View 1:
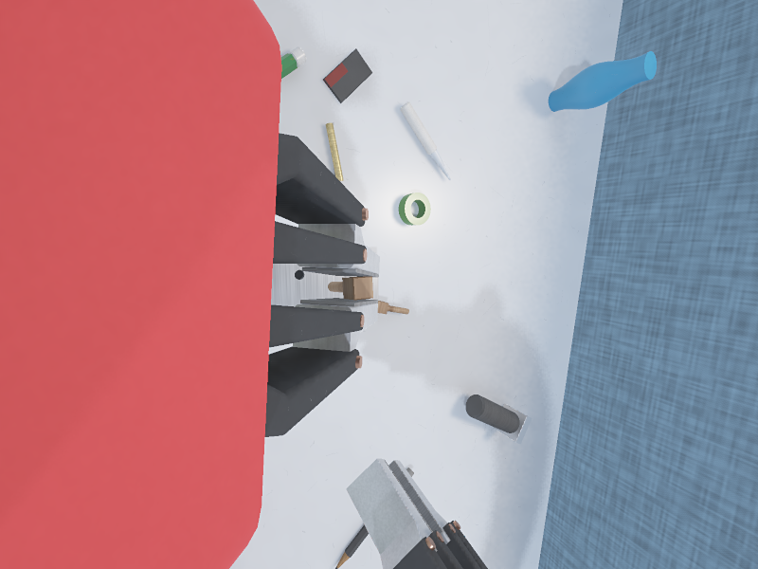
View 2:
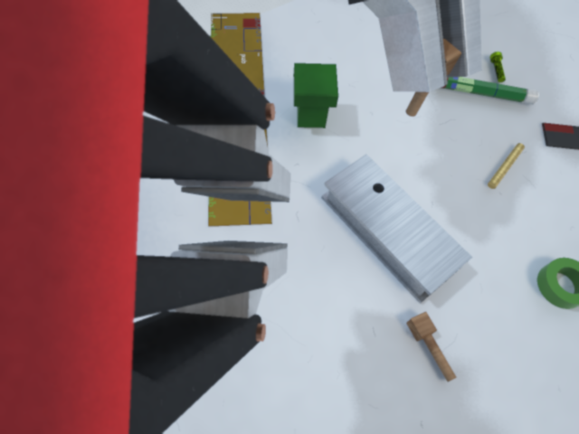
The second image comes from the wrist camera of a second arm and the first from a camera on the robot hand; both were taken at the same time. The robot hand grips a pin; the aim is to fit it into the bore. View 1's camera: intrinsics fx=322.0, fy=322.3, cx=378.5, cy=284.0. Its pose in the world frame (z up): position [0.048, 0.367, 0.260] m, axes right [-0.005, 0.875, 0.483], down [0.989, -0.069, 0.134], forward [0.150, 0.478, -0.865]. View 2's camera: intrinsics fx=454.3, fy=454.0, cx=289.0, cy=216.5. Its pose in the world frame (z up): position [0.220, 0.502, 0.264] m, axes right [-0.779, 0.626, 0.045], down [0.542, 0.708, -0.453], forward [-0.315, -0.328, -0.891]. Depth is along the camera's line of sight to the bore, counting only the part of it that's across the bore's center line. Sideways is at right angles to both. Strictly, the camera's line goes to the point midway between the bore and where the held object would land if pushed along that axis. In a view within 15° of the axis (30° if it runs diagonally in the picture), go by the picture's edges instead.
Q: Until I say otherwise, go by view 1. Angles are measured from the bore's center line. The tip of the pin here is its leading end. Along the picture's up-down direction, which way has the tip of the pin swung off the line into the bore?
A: Downward

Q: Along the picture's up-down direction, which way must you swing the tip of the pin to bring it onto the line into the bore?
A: Upward

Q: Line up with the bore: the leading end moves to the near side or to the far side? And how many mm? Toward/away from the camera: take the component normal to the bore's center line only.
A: 0.9 mm to the far side
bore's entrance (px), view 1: x=299, y=274
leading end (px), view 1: x=332, y=286
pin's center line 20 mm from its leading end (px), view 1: x=347, y=287
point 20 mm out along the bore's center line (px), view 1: x=307, y=277
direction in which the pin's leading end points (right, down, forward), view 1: [-0.50, -0.01, 0.87]
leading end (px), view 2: x=411, y=112
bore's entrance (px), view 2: x=378, y=188
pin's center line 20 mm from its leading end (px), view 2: x=427, y=81
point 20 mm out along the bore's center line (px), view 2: x=385, y=170
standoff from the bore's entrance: 71.0 mm
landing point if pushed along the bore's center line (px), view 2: x=379, y=186
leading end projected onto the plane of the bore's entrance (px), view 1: x=298, y=273

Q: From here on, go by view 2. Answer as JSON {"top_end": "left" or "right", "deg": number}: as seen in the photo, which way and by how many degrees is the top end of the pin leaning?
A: {"top_end": "right", "deg": 4}
